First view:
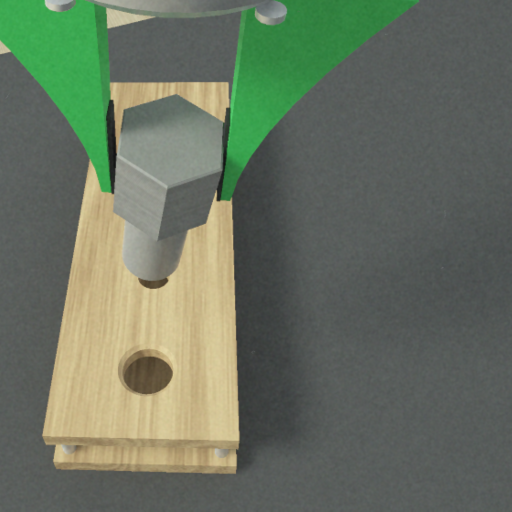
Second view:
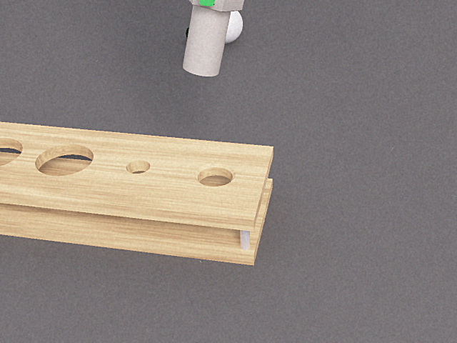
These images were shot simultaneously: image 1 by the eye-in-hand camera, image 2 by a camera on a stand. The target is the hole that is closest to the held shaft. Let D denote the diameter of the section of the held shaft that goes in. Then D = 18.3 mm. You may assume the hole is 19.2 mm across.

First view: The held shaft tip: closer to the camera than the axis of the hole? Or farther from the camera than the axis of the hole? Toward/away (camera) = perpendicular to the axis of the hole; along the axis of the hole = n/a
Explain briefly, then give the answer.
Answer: The first view: bottom at [151, 254], hole at [147, 368]
The second view: bottom at [200, 69], hole at [215, 174]
Let g be the gap along the axis, d the offset away from the first view's camera, and s the offset to the right in the first view
s ≈ 5.4 mm
In the first view it looks 34.6 mm out along the axis: 0.5 g + 0.87 d - 0.02 s = 34.6
In the second view it looks 52.6 mm out along the axis: 0.82 g + 0.05 d + 0.57 s = 52.6
Solving: g = 60.1 mm, d = 5.4 mm
=> Farther
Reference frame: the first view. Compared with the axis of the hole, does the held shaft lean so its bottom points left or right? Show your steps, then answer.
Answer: Bottom at [151, 254]
50 mm back along its center line: [168, 159]
If it were straight, that would be at [140, 129]
The difference has a component of 24.2 px right
At about 3.99 px/mm, that's 24.2 / 3.99 = 6.1 mm
Its rear end leans asin(6.1 / 50) = 7° that way, so its bottom points left
=> Left
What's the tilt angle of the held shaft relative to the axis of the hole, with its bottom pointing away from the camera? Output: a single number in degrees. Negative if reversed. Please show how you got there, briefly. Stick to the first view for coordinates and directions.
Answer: If it were straight, the held shaft would be seen about 39° from end-on
It's seen about 28° from end-on
Its rear end leans 39 - 28 = 11° closer to the camera, so its bottom points farther from the camera
=> 11
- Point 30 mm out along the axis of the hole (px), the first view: [142, 324]
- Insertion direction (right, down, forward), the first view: [0.04, 0.65, 0.76]
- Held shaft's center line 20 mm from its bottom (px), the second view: [208, 30]
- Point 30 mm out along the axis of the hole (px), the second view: [213, 126]
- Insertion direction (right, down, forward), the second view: [0.02, 0.82, 0.57]
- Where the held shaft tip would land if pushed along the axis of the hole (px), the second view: [205, 168]
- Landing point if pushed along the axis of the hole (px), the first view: [160, 354]
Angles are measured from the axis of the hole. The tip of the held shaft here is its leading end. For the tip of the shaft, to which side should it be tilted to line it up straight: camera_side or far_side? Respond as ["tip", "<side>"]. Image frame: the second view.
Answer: ["tip", "far_side"]
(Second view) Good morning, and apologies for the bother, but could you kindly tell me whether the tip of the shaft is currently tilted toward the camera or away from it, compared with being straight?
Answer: Toward
